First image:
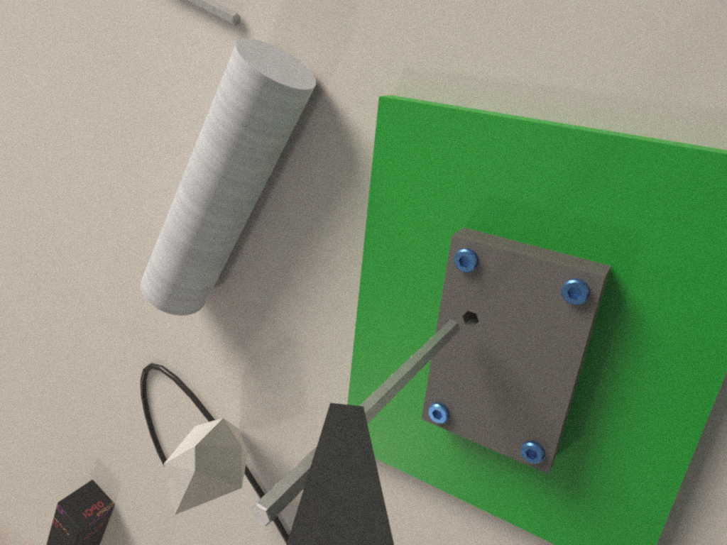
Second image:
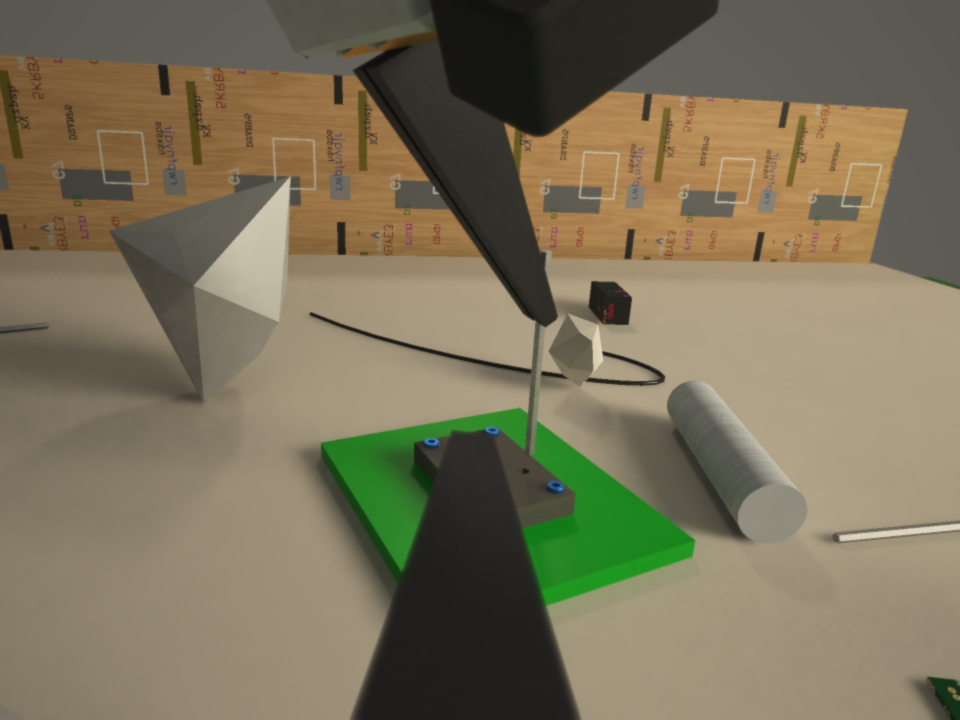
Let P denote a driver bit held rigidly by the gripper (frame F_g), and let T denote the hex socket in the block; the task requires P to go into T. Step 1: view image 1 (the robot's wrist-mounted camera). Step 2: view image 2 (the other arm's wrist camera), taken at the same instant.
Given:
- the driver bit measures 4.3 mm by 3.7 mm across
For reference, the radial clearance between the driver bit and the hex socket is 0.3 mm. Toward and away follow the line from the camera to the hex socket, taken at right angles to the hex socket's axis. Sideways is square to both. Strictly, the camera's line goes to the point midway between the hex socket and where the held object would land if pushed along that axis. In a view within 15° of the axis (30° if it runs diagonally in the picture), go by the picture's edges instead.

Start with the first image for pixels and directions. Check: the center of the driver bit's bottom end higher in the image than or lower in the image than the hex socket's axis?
Higher

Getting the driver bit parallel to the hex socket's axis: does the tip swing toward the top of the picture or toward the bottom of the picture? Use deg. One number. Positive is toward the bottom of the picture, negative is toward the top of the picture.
0

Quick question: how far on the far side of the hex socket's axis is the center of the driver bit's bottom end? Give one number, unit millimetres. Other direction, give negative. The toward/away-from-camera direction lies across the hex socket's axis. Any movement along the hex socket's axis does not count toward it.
1.2

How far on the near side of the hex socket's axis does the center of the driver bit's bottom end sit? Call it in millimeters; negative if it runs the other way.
-1.2
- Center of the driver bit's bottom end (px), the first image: (453, 326)
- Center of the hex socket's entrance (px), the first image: (470, 318)
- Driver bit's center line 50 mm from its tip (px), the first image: (357, 420)
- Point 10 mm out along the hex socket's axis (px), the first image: (457, 332)
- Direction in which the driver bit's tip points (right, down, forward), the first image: [0.51, -0.30, 0.81]
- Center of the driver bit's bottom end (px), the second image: (529, 453)
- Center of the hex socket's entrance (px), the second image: (523, 470)
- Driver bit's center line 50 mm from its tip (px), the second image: (539, 331)
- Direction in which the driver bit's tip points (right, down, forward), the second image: [-0.05, 0.94, 0.34]
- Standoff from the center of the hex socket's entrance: 7.4 mm
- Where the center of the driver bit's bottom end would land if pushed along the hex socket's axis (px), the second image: (528, 469)
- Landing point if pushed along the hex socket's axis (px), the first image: (463, 316)
